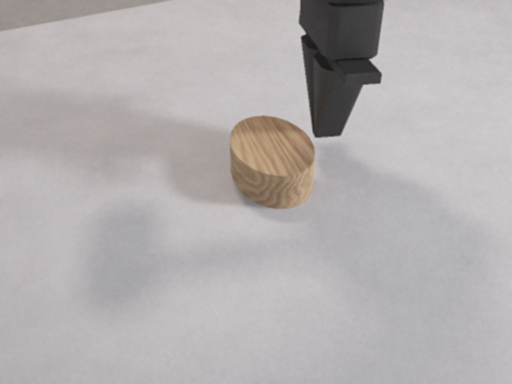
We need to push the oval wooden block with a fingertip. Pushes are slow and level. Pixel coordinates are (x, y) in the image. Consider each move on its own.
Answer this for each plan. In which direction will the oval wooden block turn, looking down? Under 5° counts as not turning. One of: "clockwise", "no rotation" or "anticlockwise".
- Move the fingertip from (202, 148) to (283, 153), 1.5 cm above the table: no rotation
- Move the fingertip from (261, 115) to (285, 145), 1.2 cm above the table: clockwise
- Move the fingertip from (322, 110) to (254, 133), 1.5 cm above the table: anticlockwise
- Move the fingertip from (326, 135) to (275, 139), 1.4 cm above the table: anticlockwise
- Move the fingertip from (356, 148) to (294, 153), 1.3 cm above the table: no rotation
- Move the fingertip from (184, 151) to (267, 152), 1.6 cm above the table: no rotation
